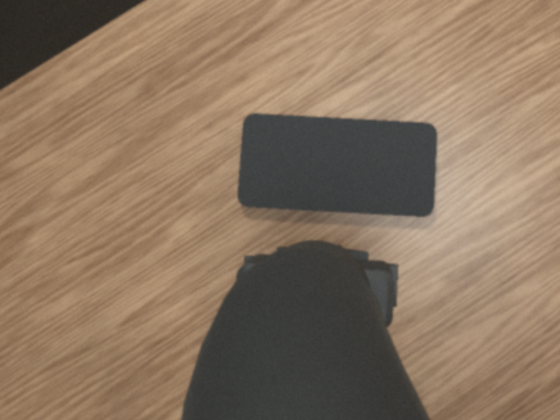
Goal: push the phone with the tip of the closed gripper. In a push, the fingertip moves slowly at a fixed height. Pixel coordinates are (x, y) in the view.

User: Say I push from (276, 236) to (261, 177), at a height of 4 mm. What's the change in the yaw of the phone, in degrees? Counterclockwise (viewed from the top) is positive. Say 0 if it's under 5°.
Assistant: -19
